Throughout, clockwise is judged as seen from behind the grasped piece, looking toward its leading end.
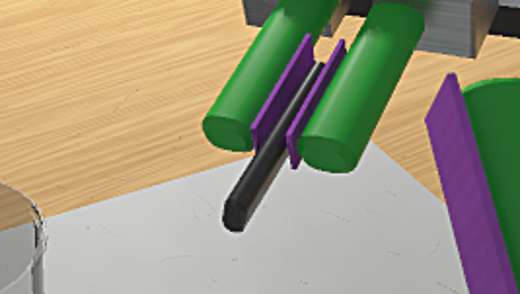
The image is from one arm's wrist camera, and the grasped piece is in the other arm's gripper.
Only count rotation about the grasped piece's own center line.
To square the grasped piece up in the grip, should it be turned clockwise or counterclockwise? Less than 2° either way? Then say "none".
clockwise
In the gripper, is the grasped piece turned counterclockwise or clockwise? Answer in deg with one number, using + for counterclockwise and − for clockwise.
17
